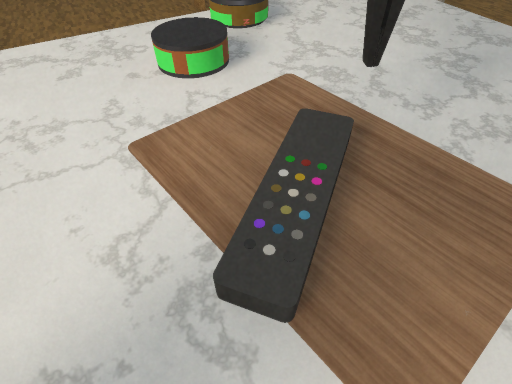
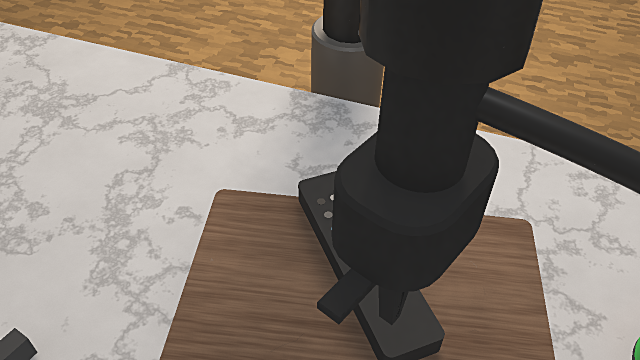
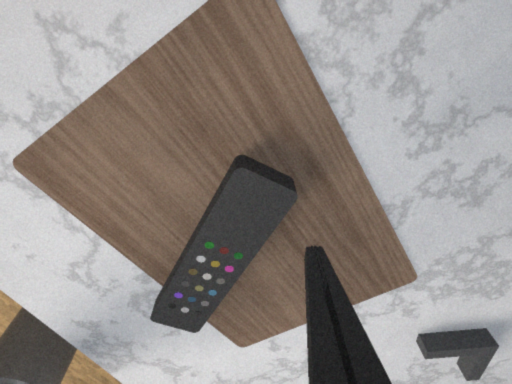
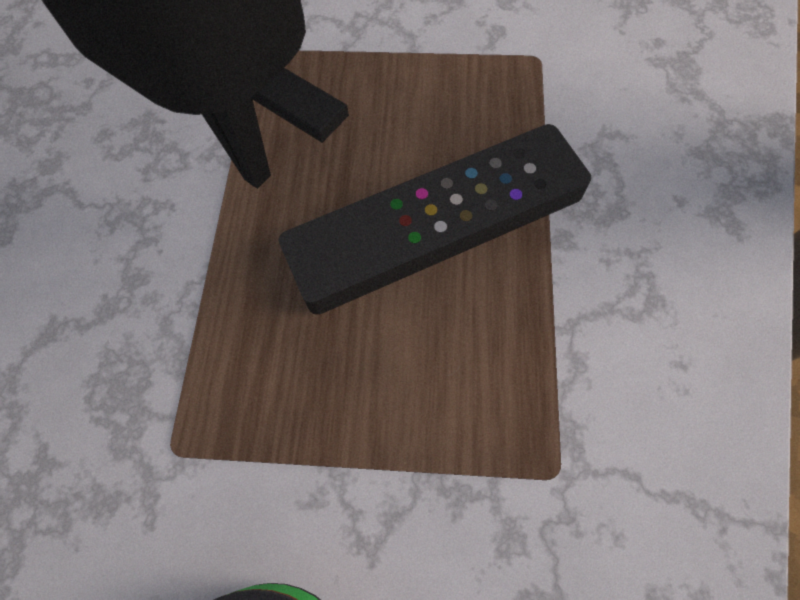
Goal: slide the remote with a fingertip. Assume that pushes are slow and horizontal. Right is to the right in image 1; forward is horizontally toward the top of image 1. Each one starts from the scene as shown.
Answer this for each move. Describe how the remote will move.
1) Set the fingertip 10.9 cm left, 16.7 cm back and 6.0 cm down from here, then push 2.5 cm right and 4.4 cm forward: It slides along with almost no turn.
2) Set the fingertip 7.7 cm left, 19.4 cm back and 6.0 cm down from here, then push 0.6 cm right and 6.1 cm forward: It slides along with almost no turn.
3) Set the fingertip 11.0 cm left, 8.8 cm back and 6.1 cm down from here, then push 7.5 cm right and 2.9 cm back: It slides, and turns counterclockwise by about 35° (seen from above).
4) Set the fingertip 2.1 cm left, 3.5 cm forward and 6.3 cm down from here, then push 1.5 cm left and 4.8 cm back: It slides along with almost no turn.
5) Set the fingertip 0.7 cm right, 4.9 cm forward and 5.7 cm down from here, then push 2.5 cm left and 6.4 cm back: It slides along with almost no turn.
